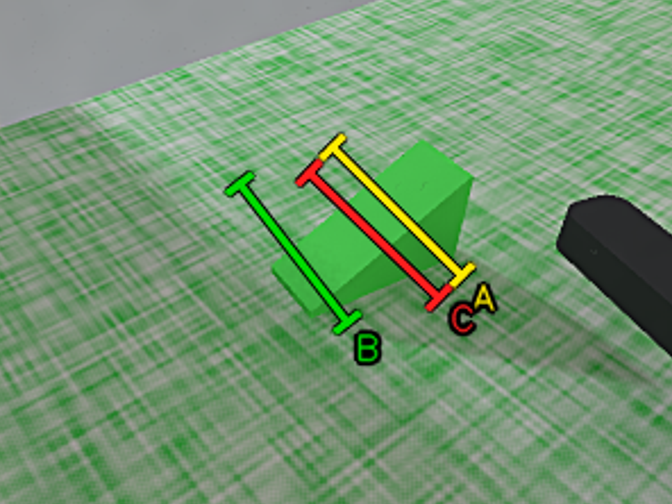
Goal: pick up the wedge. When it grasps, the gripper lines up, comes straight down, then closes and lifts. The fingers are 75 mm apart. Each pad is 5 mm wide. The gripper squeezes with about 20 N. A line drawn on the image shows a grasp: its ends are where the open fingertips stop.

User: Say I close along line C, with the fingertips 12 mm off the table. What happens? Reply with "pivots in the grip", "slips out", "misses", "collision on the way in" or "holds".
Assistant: holds
